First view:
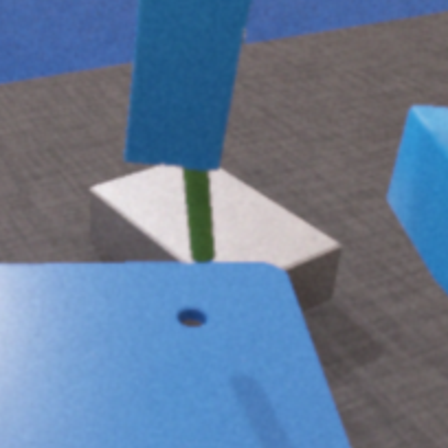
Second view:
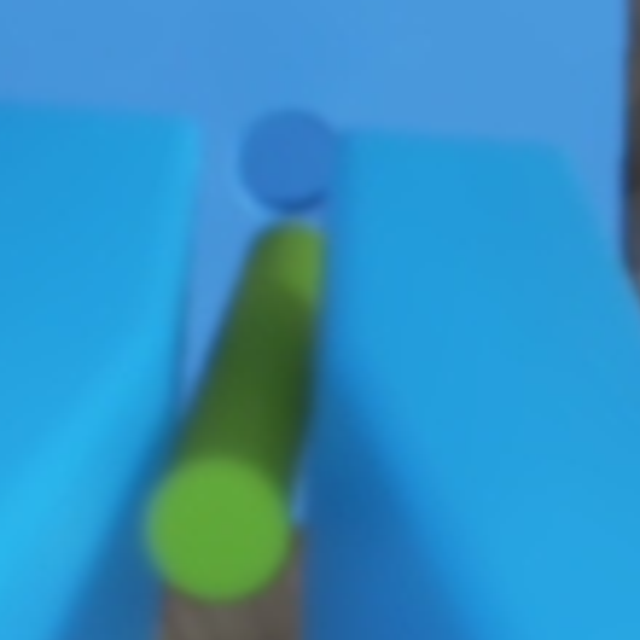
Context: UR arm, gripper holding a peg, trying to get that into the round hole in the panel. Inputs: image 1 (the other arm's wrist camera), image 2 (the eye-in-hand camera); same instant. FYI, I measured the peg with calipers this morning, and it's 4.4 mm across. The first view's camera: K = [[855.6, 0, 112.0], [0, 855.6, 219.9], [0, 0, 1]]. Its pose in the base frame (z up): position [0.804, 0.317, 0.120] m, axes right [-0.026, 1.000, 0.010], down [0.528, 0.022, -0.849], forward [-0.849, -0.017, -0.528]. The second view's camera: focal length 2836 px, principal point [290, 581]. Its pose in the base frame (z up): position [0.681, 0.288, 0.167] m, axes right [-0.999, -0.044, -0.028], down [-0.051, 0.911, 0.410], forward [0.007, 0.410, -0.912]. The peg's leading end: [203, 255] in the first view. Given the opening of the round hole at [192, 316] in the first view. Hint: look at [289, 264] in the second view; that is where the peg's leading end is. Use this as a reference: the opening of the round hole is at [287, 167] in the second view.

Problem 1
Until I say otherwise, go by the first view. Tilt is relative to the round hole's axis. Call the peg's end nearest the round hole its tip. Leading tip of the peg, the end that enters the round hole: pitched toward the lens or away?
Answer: Away
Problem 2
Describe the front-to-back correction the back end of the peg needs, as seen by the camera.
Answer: Leaning away from the camera
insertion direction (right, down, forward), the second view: [0.03, -0.41, 0.91]
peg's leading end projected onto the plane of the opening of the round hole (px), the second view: [296, 188]
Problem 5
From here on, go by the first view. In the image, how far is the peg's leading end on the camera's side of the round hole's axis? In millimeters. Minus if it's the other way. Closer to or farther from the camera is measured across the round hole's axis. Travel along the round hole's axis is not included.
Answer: -0.6
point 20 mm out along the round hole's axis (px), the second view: [275, 290]
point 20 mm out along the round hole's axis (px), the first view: [199, 221]
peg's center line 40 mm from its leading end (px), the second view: [233, 468]
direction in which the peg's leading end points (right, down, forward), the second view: [0.05, -0.28, 0.96]
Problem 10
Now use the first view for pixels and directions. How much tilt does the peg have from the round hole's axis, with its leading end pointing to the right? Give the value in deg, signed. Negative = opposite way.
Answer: 8
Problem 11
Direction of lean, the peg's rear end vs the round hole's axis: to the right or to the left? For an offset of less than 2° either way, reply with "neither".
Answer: left
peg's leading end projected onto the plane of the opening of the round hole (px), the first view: [198, 315]
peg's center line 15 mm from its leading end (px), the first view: [196, 180]
